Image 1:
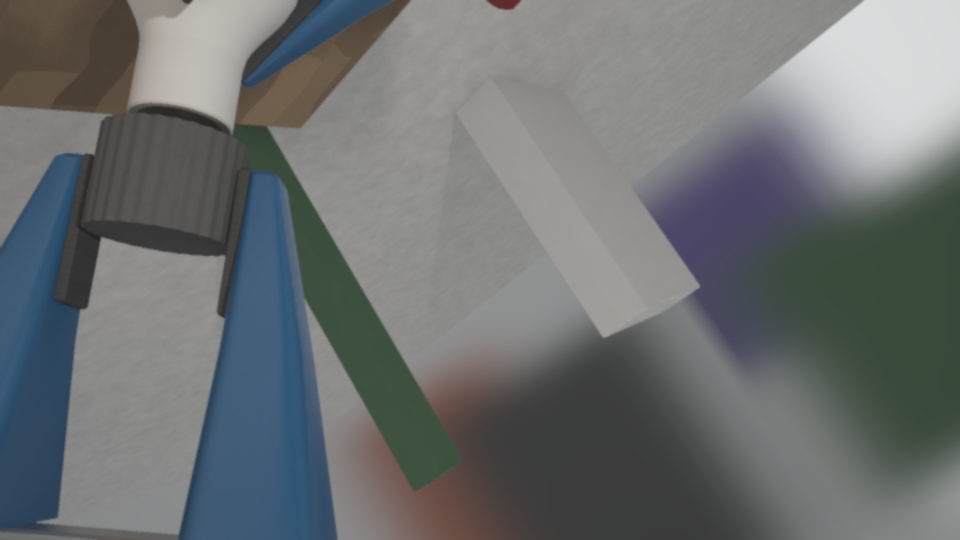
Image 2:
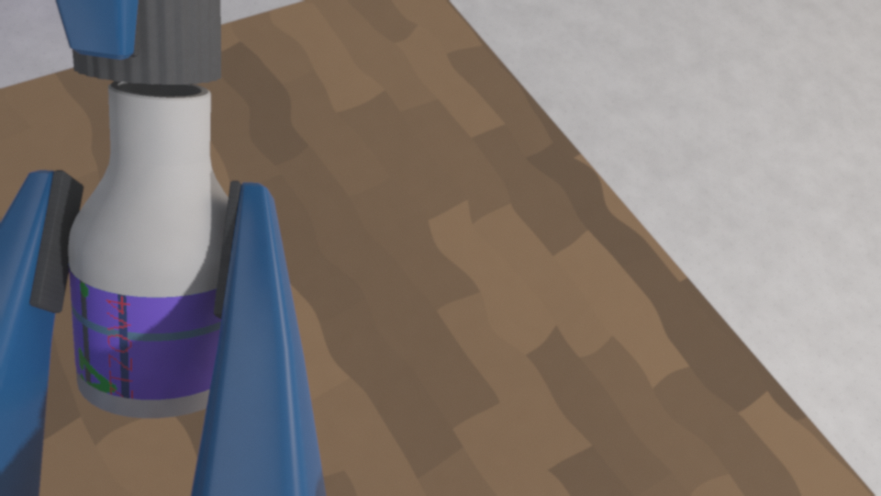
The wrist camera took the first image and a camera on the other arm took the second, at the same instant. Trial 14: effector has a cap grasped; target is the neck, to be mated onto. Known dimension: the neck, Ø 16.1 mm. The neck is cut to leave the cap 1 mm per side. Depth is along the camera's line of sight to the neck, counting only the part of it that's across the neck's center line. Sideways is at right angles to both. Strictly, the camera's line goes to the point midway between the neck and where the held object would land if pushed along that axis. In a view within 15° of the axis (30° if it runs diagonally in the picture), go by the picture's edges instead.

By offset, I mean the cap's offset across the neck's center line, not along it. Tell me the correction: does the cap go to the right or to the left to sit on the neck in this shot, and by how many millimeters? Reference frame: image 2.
To the right, 1.6 millimeters

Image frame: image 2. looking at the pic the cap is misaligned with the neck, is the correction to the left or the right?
to the right

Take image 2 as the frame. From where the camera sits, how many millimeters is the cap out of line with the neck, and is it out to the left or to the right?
1.6 mm, to the left

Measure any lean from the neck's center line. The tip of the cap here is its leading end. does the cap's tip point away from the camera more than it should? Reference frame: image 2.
no

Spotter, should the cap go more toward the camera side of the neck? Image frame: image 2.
Yes

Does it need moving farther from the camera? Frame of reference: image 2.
No.
